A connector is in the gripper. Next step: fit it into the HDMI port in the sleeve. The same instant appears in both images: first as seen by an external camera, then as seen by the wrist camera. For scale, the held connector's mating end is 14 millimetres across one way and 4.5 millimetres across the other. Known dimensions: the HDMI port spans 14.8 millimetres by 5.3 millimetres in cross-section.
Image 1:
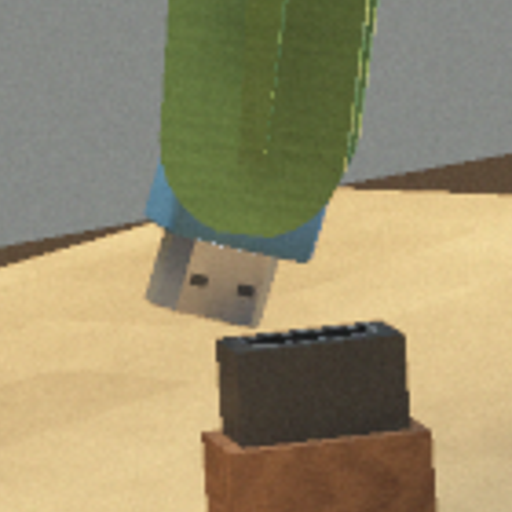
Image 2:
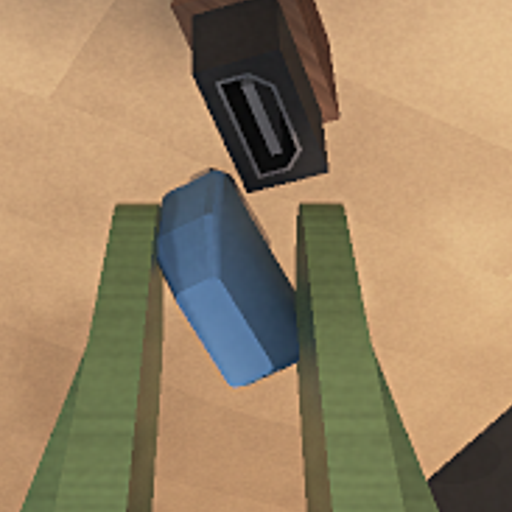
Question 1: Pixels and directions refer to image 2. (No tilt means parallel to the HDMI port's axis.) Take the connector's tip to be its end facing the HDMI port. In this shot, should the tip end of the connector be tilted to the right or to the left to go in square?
It should be tilted to the left.

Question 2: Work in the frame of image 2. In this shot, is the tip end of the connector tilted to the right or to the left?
It's tilted to the right.

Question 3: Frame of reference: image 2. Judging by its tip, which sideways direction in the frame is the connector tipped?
Right

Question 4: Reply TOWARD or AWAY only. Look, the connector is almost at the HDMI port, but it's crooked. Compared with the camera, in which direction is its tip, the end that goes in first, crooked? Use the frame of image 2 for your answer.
AWAY

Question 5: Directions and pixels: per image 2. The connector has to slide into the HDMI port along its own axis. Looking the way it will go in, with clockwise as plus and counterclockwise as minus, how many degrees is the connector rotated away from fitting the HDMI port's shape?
-10°

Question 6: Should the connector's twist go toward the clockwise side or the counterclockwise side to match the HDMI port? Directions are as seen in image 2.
clockwise

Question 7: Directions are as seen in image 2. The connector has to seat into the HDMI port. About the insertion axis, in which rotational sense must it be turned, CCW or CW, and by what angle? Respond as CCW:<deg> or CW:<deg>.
CW:10

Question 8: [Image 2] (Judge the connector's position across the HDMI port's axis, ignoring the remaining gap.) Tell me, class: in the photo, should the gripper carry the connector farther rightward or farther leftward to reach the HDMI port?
It should carry it farther rightward.

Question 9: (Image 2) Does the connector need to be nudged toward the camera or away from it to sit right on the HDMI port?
Toward it
